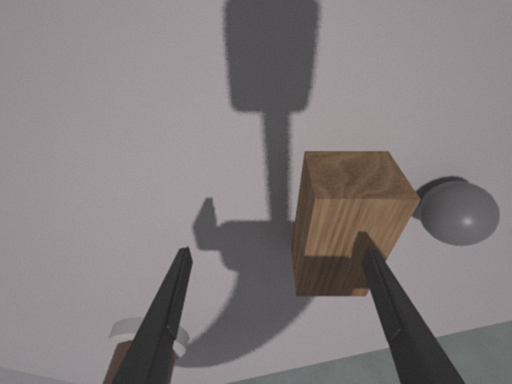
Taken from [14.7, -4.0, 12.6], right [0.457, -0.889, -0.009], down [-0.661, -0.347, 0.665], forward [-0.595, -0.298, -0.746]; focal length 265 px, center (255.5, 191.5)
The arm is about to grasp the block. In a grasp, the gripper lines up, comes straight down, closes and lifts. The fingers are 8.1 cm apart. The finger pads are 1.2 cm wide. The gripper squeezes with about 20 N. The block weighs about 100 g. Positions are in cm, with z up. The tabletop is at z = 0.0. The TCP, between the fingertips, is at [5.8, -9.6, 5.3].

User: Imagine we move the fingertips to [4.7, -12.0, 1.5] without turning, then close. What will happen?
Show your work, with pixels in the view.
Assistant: Open fingertips: [234, 222] and [363, 223]
Their height above the table: 1.5 cm
Way in: a finger hits the block at [379, 249].
Answer: A finger hits the block on the way in.

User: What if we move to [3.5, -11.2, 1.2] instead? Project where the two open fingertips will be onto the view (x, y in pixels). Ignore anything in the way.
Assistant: [215, 226] and [338, 227]

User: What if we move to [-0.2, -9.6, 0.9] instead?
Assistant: [177, 246] and [288, 247]
